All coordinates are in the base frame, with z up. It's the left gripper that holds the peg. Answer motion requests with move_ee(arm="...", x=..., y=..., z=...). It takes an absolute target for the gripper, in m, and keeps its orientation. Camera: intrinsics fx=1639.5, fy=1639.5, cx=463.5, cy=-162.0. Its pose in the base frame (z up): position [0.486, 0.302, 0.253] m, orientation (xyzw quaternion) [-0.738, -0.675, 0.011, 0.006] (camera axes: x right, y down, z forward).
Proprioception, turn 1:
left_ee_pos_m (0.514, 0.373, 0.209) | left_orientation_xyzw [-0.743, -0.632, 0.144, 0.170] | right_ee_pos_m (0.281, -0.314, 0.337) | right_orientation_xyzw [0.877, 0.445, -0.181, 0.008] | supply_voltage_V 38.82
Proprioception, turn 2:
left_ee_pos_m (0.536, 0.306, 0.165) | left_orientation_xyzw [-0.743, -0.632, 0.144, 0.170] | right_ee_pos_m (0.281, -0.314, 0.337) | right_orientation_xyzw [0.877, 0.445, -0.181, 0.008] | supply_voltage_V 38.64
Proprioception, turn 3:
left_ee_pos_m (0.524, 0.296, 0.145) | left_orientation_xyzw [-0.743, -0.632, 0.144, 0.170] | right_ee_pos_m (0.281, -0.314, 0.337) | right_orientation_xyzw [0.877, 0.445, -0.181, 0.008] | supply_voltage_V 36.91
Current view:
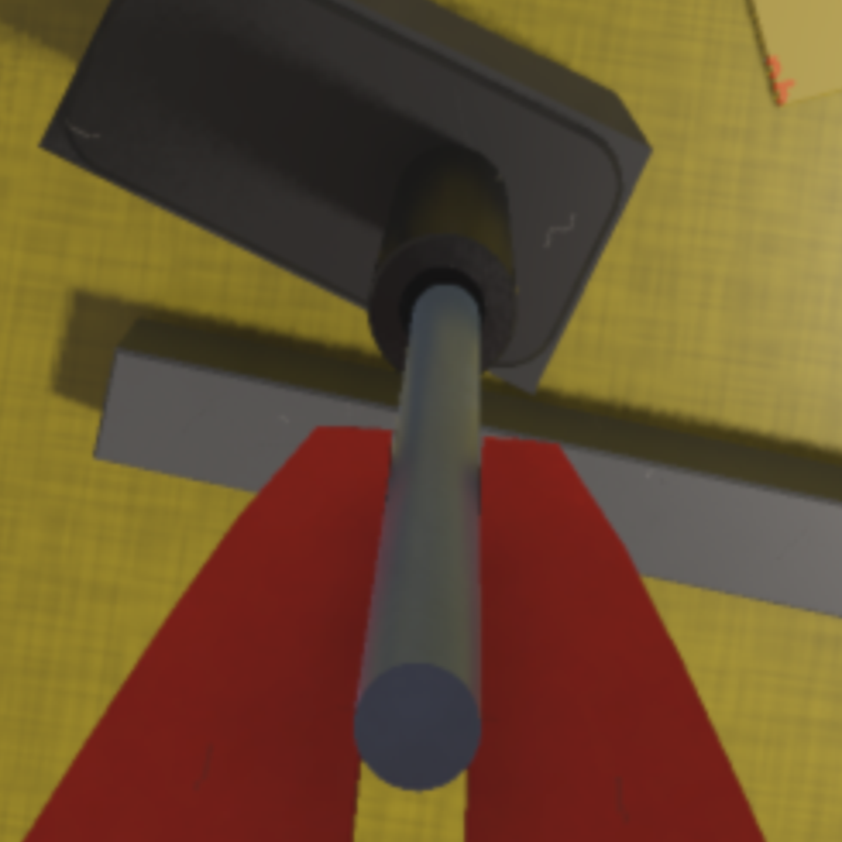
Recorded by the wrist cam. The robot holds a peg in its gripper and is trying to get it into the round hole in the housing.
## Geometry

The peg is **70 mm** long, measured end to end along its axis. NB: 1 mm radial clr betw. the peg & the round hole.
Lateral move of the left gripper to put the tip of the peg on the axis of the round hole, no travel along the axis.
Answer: move_ee(arm="left", x=0.524, y=0.296, z=0.145)
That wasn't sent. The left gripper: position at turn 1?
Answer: (0.514, 0.373, 0.209)
